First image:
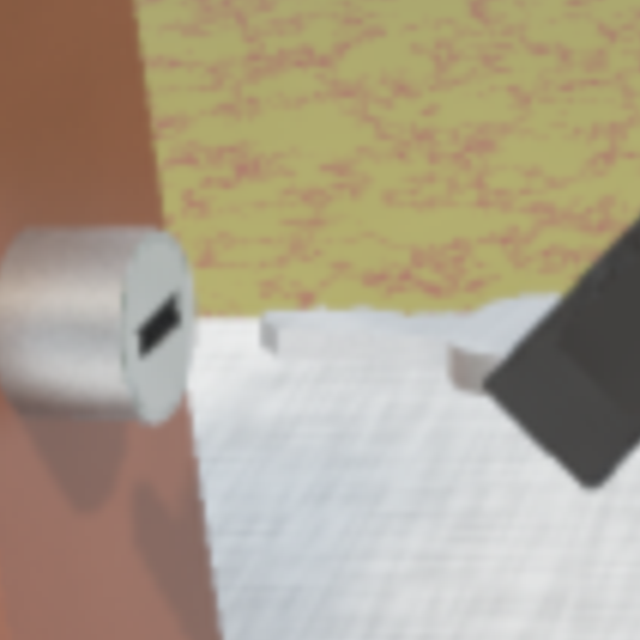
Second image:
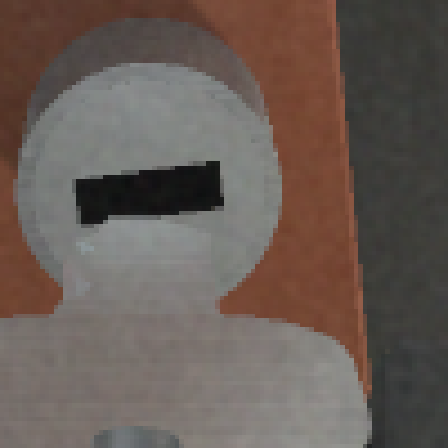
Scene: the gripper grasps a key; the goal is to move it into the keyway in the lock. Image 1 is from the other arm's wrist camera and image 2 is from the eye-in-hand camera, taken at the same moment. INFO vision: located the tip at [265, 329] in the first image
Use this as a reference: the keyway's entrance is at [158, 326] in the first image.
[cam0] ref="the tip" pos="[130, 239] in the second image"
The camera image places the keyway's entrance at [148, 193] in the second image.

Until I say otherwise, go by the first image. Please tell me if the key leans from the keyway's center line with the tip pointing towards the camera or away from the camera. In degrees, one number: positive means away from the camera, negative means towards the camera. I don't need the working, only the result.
0
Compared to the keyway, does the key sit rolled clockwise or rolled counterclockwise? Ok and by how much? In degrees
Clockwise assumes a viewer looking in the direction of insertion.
clockwise, 8°
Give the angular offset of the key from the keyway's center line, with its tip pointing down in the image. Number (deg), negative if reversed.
-1
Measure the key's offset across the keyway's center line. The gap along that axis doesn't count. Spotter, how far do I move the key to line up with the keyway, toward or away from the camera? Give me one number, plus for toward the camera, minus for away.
+1.2 mm
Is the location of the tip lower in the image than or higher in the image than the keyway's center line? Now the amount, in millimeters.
higher, 0.1 mm
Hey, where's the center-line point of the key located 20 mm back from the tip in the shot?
[480, 341]
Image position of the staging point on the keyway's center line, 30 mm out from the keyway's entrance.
[477, 336]
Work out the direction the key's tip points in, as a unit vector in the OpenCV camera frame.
[-0.89, -0.01, 0.46]
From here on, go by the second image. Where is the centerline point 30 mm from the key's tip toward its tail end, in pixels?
[134, 432]
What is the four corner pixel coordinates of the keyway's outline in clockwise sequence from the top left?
[72, 179], [218, 160], [224, 208], [80, 226]
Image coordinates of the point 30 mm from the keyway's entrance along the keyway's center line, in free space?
[154, 370]
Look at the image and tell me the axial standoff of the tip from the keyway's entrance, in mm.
9.8 mm
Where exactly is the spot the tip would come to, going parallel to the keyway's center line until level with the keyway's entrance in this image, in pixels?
[130, 190]
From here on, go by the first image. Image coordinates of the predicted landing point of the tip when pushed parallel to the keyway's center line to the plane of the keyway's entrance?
[164, 325]
